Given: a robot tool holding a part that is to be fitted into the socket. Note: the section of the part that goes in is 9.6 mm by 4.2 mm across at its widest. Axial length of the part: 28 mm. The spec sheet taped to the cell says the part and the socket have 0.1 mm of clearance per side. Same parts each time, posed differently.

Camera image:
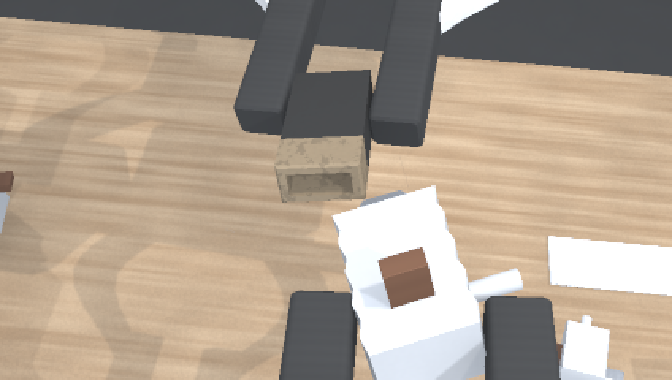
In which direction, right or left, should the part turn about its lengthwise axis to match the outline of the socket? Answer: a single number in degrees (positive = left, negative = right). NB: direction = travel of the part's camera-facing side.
-5

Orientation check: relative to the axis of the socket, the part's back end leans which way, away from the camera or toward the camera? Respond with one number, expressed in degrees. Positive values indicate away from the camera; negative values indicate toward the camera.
0

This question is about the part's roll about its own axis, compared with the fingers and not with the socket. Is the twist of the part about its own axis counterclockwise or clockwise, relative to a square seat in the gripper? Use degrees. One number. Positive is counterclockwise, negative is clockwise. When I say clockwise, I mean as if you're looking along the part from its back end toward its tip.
10

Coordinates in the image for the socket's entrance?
(319, 184)

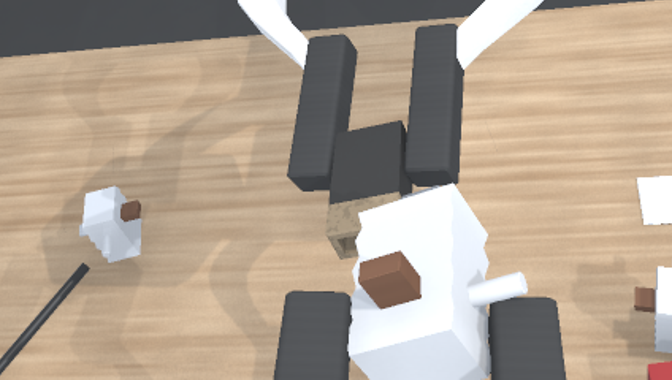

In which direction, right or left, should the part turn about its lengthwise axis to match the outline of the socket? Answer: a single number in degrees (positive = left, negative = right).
-9

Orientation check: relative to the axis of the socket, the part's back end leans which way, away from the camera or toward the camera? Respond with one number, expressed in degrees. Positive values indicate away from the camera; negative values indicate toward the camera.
-3

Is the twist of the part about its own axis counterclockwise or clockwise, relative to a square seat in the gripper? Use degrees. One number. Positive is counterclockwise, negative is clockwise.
27

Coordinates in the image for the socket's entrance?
(368, 242)

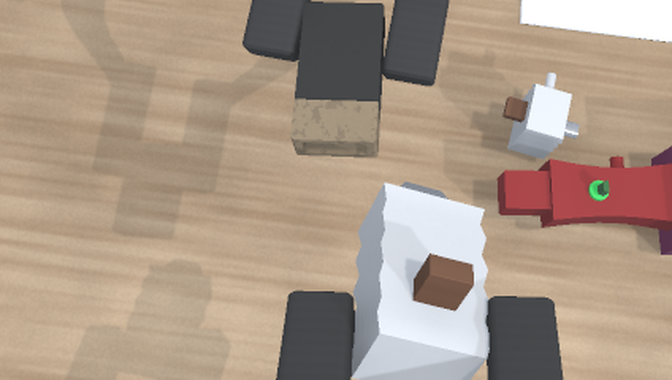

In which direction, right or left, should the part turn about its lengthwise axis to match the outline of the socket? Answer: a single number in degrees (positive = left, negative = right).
20

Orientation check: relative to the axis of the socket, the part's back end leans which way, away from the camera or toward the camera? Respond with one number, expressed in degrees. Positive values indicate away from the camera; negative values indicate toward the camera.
-22

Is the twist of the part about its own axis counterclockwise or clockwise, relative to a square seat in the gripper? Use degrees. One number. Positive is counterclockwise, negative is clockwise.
-20

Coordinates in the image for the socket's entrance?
(334, 148)

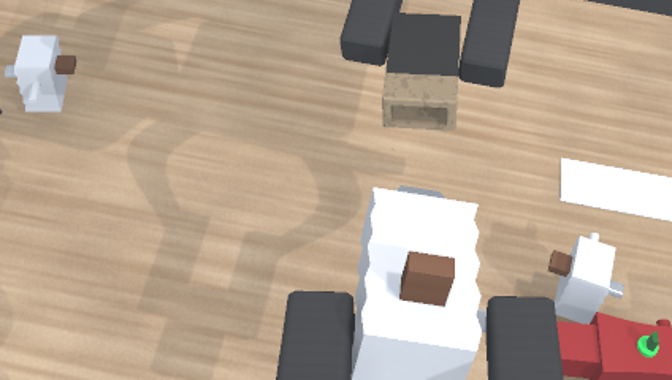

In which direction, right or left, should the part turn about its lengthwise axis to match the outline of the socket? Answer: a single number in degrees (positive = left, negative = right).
10

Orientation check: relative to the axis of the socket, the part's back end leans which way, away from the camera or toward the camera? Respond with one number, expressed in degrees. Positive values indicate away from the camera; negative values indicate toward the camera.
-2

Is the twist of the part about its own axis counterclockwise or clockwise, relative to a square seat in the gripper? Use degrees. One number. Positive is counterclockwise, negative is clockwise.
-11

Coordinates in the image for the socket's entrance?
(419, 115)

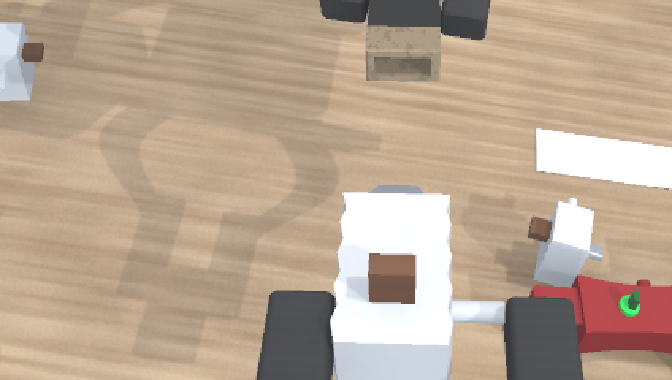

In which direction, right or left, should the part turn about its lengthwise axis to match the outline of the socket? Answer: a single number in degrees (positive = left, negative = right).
0

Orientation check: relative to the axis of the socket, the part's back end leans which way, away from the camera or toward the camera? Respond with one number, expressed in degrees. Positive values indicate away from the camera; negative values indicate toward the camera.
0

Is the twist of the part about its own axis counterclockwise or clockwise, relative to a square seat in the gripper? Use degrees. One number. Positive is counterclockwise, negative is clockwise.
0

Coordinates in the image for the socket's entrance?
(402, 66)

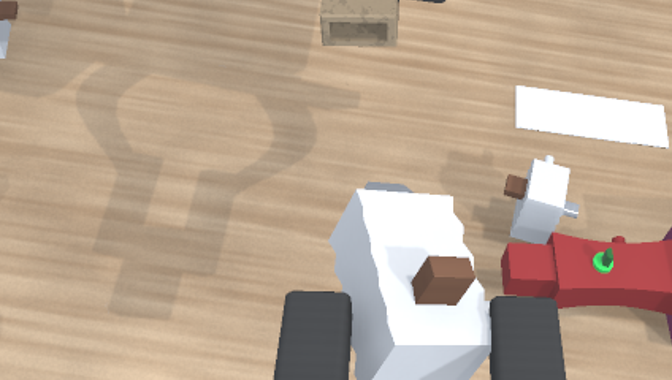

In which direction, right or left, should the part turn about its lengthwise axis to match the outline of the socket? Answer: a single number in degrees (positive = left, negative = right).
23

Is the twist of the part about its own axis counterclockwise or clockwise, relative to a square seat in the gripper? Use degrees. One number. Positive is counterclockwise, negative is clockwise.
-23

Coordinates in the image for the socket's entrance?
(358, 32)

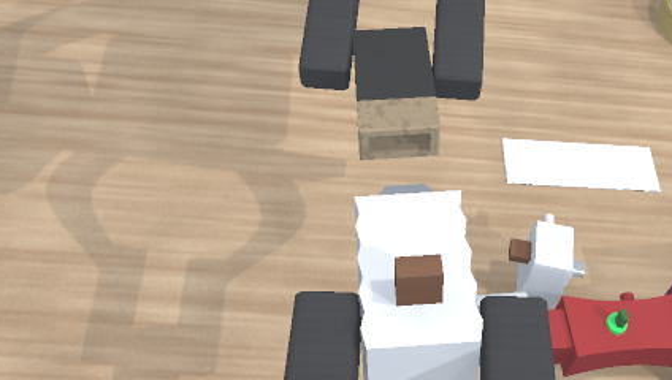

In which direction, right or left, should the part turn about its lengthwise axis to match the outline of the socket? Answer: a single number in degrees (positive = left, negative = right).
0

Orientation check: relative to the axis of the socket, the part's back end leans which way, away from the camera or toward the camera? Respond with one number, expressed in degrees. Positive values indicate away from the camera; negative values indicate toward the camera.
-1

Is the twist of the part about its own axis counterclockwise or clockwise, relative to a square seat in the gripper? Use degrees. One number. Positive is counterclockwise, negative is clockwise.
0

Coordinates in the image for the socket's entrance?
(399, 144)

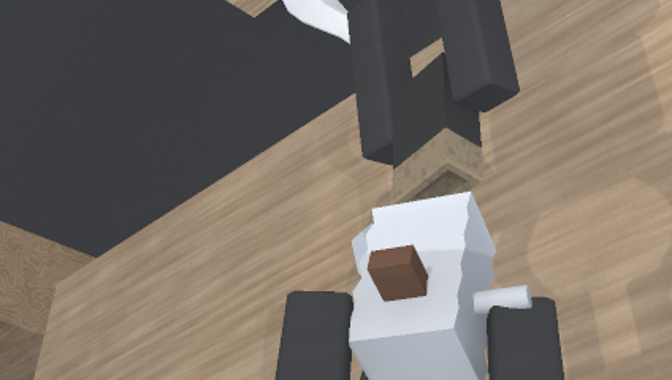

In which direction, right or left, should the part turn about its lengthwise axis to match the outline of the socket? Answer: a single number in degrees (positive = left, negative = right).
30

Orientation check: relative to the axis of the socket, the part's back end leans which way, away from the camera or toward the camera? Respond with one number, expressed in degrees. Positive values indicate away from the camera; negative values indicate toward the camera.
-8

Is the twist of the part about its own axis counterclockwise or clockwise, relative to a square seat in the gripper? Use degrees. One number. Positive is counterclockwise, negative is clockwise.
20

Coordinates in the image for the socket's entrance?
(437, 192)
